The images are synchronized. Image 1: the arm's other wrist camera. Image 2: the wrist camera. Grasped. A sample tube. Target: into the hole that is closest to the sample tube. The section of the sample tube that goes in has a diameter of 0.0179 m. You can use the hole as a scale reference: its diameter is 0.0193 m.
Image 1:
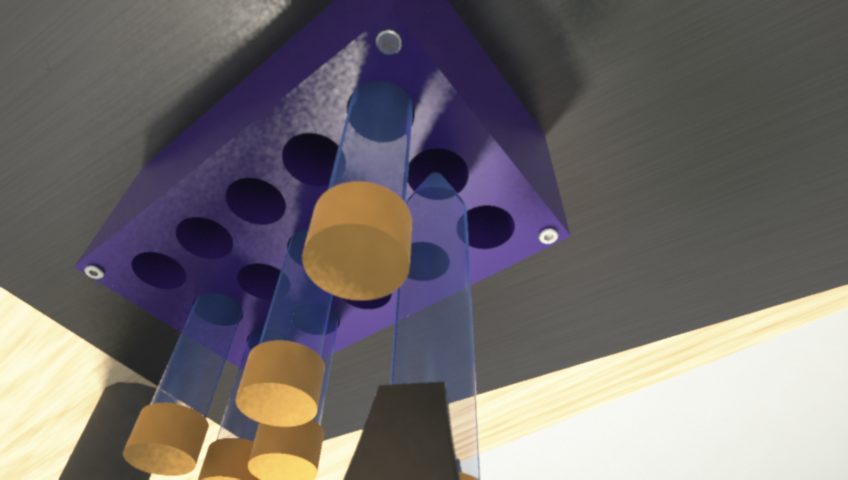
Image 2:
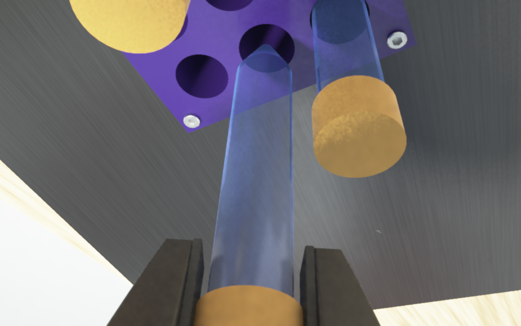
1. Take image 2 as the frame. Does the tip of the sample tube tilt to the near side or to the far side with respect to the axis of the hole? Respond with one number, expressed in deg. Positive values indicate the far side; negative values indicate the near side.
0

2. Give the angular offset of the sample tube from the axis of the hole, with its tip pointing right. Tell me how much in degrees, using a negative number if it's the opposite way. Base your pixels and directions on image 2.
0

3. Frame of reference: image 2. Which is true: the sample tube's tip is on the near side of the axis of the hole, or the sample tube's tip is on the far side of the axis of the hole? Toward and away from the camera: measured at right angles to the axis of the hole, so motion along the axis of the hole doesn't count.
near side
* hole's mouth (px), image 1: (437, 175)
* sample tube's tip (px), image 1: (435, 178)
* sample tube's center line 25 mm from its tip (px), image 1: (434, 233)
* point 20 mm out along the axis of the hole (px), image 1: (436, 217)
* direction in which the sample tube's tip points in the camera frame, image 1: [0.02, -0.68, 0.73]
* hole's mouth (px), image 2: (266, 49)
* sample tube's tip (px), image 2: (265, 49)
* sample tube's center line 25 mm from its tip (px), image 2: (263, 94)
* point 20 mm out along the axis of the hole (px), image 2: (264, 84)
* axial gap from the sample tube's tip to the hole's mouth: 1.4 mm
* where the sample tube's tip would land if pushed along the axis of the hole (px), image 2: (266, 47)
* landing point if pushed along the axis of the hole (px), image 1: (435, 176)
